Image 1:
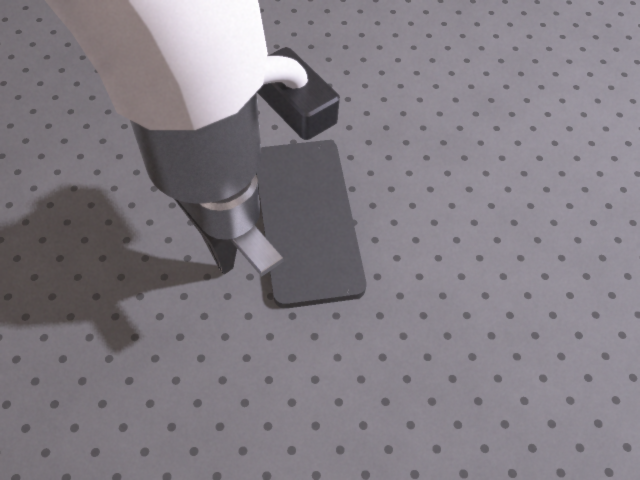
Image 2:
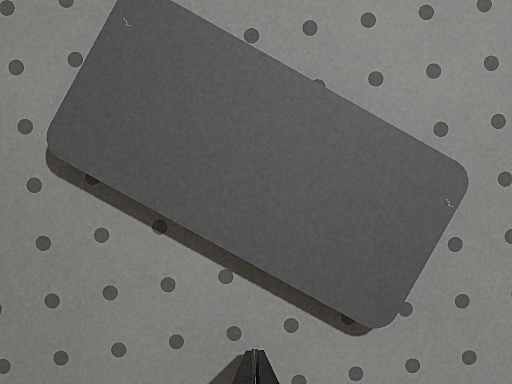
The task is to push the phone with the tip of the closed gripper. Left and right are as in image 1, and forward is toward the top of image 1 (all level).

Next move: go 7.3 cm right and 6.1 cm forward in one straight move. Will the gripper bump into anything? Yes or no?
Yes
